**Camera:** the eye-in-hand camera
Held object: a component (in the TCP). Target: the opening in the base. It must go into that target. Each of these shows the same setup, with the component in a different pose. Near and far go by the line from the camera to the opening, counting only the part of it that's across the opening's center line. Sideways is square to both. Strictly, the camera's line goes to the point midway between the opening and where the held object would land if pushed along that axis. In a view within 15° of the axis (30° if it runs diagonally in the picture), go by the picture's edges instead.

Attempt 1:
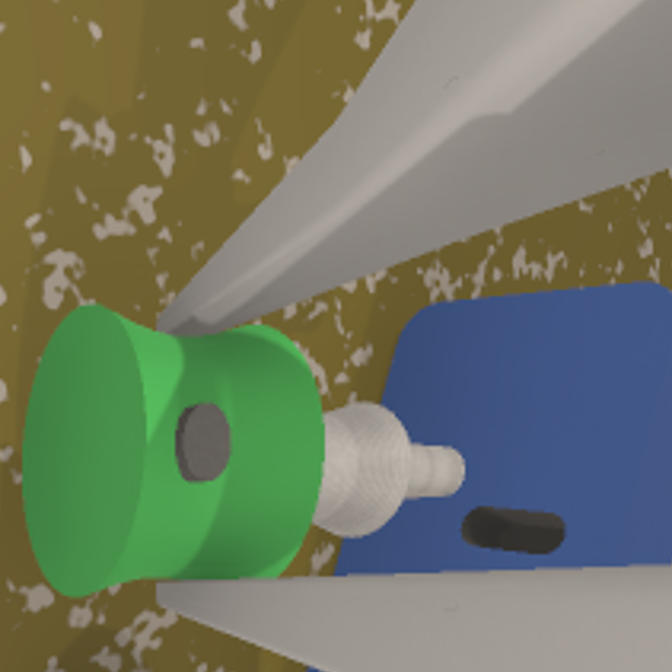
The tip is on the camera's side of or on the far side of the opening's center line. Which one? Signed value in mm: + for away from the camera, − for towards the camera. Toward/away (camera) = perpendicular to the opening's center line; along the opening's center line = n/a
-3
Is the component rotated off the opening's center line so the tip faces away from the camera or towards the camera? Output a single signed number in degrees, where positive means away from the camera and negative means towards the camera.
-7
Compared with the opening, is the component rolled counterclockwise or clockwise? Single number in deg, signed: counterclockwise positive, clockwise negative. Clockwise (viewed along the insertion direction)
5

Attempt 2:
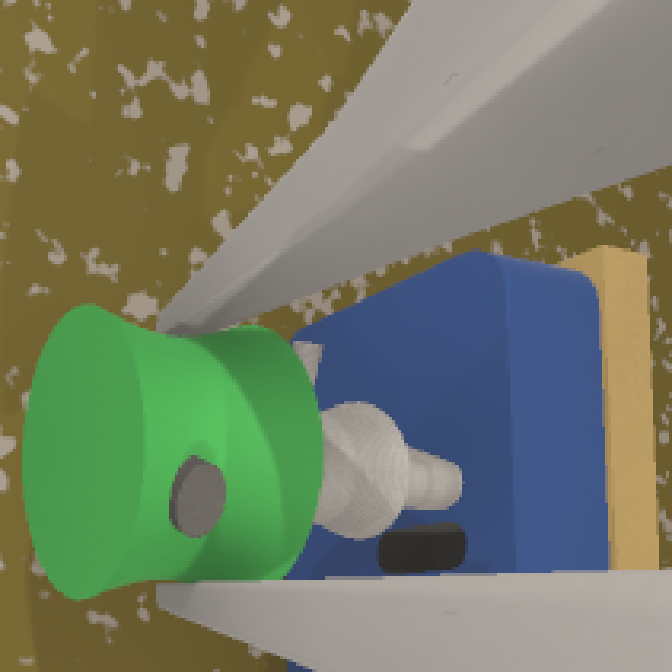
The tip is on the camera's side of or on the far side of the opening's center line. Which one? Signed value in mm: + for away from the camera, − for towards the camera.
-3
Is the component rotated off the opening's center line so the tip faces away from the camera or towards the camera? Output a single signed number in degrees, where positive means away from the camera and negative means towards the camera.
-2
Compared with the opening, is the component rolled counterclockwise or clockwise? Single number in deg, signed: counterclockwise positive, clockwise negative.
-24

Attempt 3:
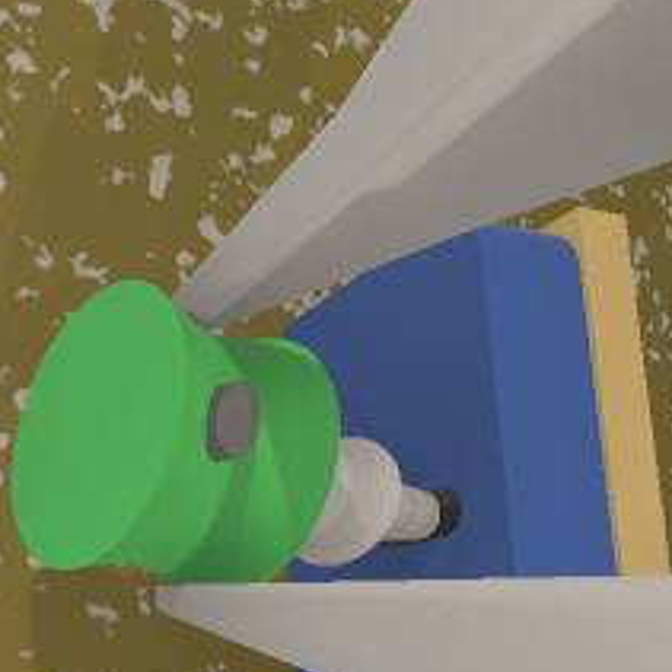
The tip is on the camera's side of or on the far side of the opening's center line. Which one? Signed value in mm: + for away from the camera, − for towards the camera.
2
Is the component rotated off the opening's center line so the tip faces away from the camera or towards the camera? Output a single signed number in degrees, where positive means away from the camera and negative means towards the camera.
8
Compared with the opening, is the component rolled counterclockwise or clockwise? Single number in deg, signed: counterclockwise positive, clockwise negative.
-8

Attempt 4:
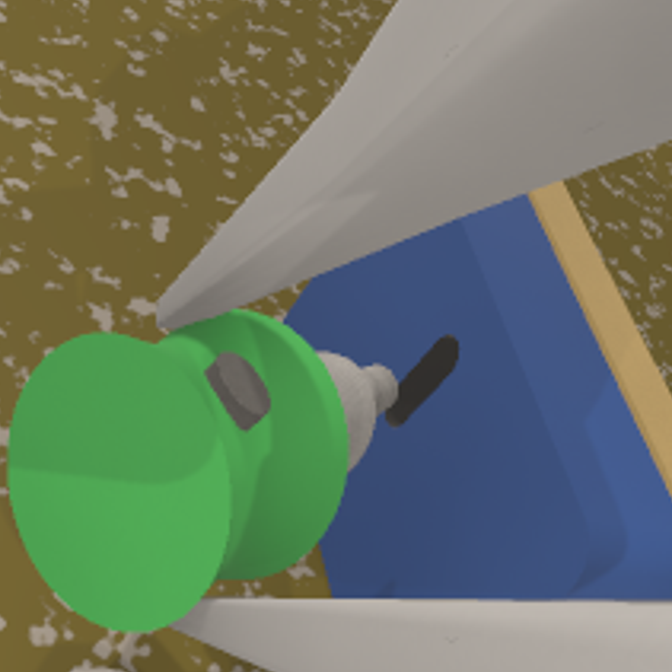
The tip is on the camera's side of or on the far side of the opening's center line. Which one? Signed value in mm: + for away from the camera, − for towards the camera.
-3
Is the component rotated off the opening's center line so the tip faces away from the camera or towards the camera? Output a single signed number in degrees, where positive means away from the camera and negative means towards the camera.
27
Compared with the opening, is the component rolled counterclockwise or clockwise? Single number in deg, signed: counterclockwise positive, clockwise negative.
-5

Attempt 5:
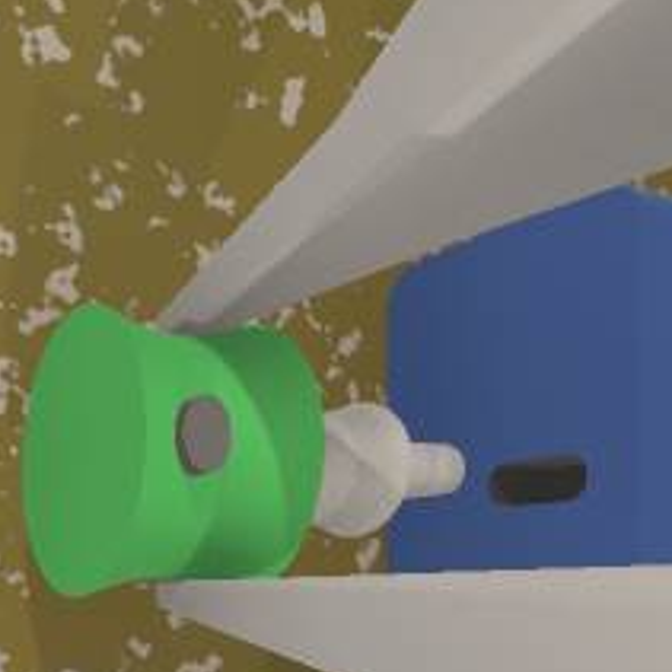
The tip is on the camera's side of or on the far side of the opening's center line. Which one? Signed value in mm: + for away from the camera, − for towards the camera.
0
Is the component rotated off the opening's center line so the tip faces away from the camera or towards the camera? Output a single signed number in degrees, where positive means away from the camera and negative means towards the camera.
0
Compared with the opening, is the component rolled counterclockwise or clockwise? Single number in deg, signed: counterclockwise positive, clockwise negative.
0
